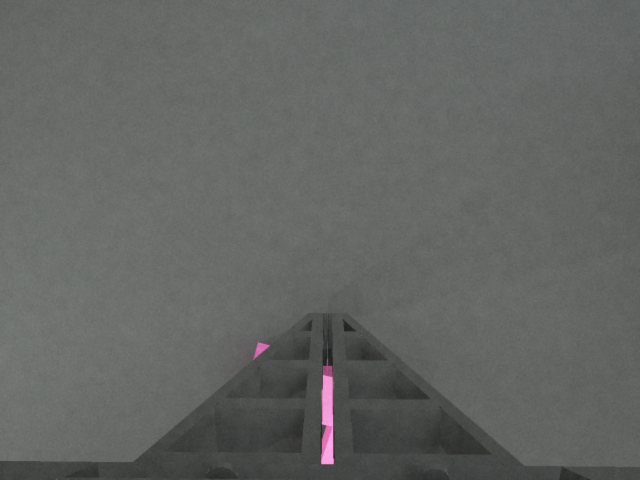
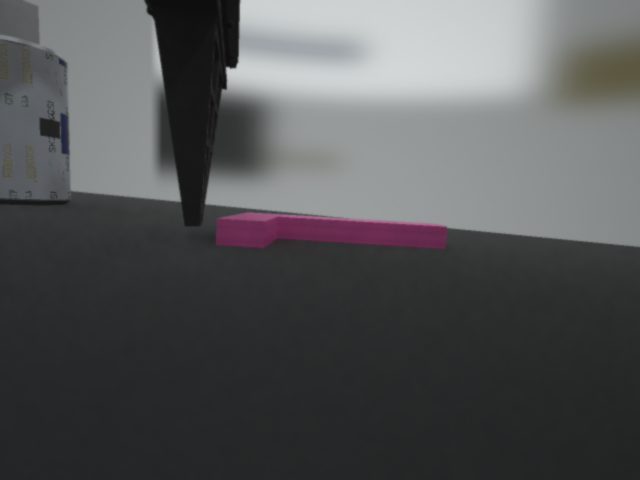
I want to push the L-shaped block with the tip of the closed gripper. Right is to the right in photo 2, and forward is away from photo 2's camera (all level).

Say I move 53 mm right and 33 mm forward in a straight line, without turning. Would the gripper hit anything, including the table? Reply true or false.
true
